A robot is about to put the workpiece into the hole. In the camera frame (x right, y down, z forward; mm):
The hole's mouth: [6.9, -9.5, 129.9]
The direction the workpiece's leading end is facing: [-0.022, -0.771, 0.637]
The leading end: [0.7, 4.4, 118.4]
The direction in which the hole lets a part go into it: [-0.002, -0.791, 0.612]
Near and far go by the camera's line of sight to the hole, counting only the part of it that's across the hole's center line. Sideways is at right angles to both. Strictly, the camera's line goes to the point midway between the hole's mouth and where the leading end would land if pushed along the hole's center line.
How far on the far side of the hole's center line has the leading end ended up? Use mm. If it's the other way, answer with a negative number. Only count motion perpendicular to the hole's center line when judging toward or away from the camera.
-1
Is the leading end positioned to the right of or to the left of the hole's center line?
Left
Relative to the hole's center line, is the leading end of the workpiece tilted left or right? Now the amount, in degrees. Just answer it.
Left, 1°
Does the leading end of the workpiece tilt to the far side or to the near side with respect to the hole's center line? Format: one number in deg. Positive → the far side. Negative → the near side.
2
